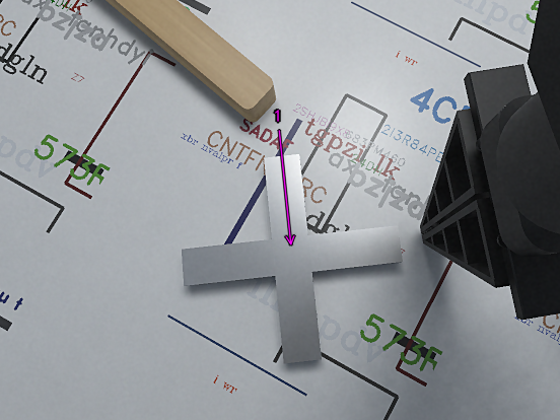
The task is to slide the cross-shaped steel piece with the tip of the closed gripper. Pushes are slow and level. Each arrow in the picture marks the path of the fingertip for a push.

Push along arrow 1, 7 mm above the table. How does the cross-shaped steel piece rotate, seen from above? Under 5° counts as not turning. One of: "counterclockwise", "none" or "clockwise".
none

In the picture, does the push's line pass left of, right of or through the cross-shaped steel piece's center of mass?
Through it

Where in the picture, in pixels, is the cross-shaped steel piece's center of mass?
(292, 256)

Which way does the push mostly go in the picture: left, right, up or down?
down

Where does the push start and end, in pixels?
From (279, 130) to (290, 244)
